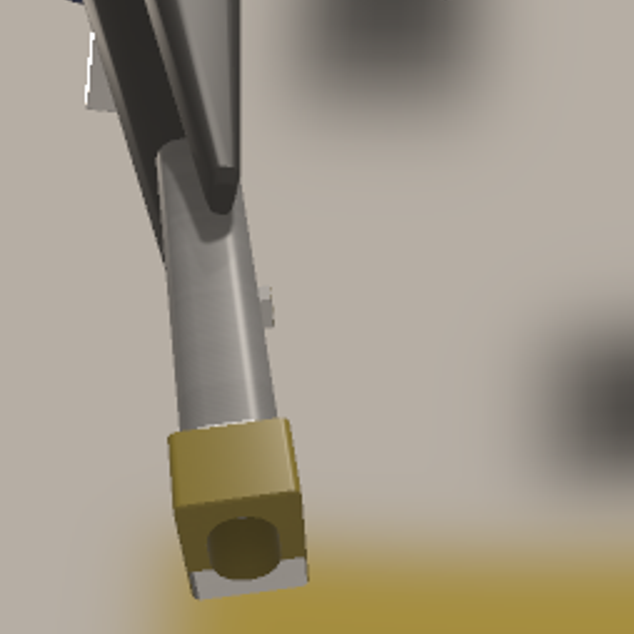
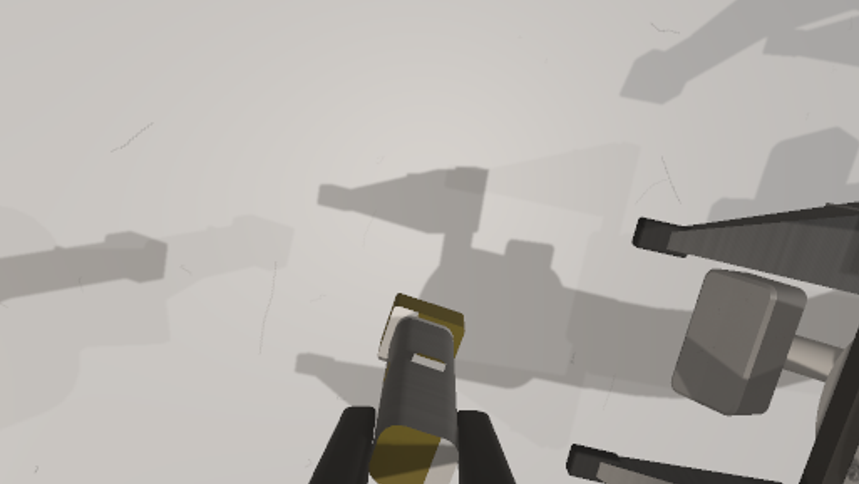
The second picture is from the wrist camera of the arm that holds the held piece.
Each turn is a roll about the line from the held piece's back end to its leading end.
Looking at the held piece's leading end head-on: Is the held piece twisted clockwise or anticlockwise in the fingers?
anticlockwise
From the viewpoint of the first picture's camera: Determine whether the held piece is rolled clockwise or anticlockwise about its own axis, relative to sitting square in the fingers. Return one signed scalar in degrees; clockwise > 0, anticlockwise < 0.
-17
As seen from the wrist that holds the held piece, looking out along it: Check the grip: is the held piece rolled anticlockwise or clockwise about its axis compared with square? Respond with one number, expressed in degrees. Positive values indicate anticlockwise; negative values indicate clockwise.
-17
